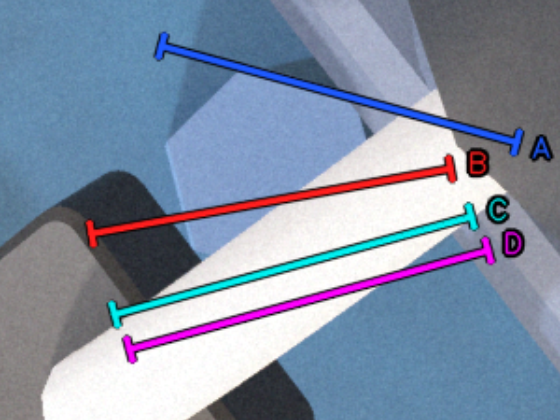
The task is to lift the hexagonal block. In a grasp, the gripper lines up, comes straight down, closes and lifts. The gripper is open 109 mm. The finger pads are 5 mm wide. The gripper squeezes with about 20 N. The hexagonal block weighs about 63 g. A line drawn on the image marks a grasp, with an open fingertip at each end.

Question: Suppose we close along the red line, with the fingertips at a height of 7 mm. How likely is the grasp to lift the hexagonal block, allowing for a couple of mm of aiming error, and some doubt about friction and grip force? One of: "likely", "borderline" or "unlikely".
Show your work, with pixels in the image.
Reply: Open fingertips: (91, 233) and (450, 168)
Way in: clear.
The fingers overlap it by 20 mm from their tips.
Width at the pads: 54 mm
Once gripped, the pads press on it head-on.
Weight: about 63 g
Center of mass: (270, 172), 9 mm horizontally from the middle of where it's gripped
The pads can hold that.
Answer: likely
